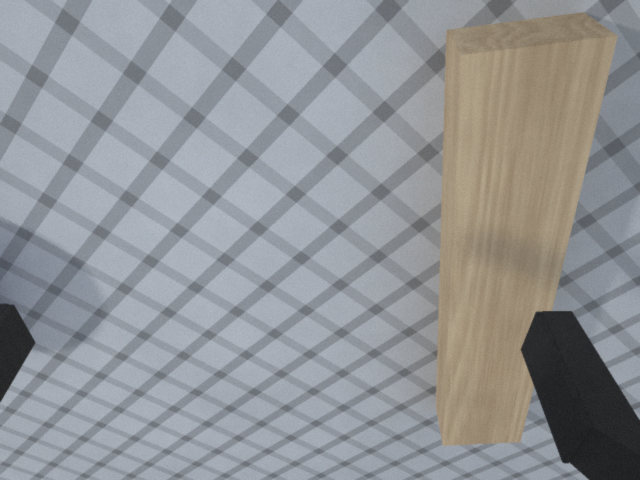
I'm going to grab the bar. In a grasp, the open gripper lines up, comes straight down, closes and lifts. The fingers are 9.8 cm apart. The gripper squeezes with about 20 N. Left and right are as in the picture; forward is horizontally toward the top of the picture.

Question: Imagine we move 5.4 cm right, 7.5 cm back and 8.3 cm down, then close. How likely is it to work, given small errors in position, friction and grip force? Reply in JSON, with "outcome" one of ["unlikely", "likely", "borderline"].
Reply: {"outcome": "borderline"}
